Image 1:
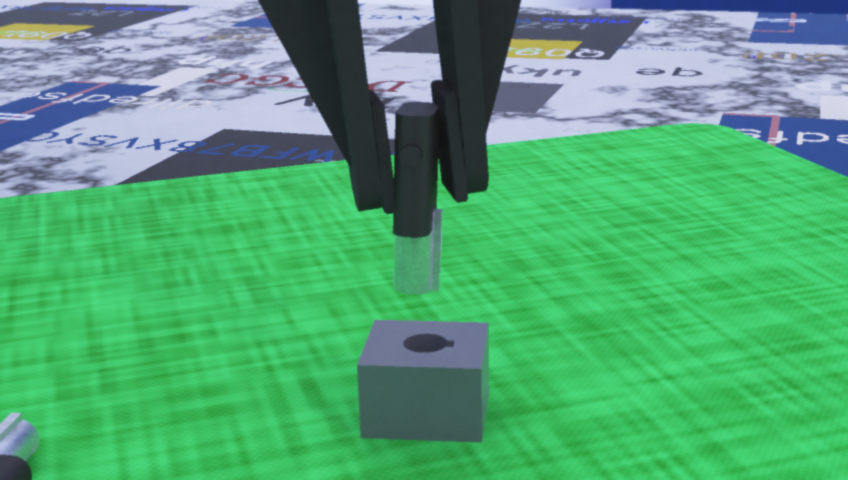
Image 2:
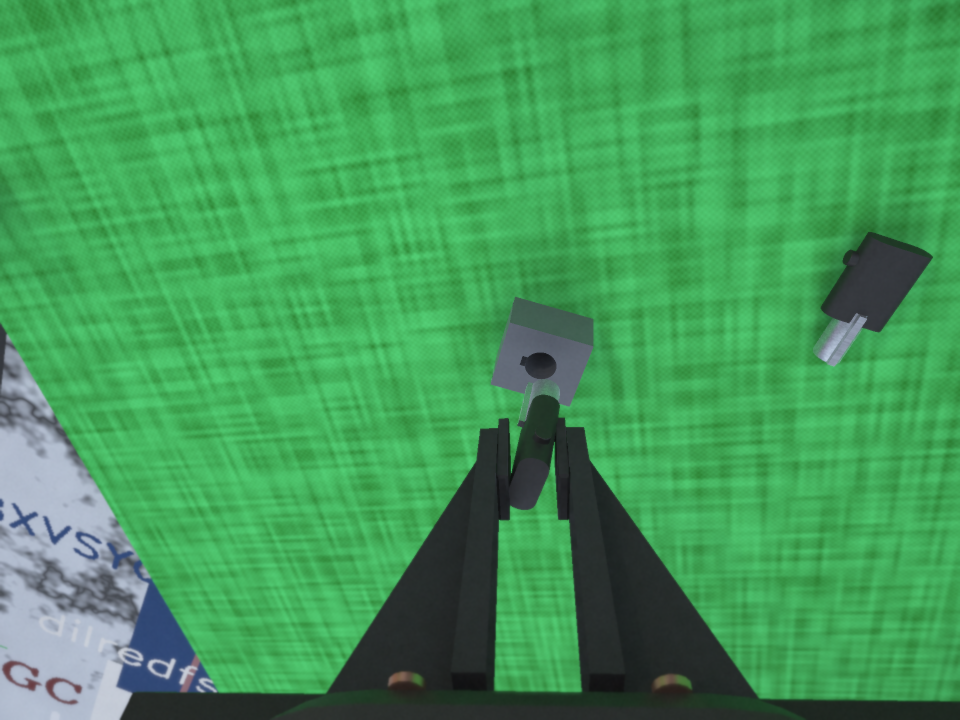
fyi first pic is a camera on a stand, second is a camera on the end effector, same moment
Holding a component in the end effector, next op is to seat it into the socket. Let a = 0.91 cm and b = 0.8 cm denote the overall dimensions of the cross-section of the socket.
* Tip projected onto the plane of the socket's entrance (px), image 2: (547, 366)
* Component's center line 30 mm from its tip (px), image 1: (417, 117)
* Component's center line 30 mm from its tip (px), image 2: (528, 479)
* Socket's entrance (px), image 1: (425, 343)
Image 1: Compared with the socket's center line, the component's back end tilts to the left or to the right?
Right
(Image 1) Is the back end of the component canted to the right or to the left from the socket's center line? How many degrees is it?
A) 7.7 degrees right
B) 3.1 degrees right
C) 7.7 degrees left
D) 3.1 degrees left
B
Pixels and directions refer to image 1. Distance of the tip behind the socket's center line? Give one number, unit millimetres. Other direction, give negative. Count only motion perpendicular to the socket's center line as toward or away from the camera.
-0.2
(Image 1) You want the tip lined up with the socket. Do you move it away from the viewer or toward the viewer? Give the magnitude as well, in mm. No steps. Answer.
Away, 0.2 mm
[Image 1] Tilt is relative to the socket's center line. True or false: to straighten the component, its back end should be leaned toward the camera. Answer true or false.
true
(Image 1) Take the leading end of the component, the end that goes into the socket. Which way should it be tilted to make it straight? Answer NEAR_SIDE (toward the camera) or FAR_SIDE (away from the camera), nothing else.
FAR_SIDE
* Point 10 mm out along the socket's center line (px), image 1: (423, 290)
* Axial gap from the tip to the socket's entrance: 10.6 mm
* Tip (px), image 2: (545, 390)
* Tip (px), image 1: (413, 288)
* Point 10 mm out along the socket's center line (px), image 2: (538, 388)
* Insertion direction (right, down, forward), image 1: [0.03, 0.94, 0.34]
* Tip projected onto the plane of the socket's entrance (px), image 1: (415, 343)
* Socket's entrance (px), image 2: (540, 365)
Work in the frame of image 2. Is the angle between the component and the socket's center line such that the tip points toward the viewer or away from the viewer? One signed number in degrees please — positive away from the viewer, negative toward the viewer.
-4.0
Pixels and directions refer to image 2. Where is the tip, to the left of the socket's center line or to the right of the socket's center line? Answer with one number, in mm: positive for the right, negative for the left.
1.8
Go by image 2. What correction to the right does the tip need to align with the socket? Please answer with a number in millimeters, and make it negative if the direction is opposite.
-1.8
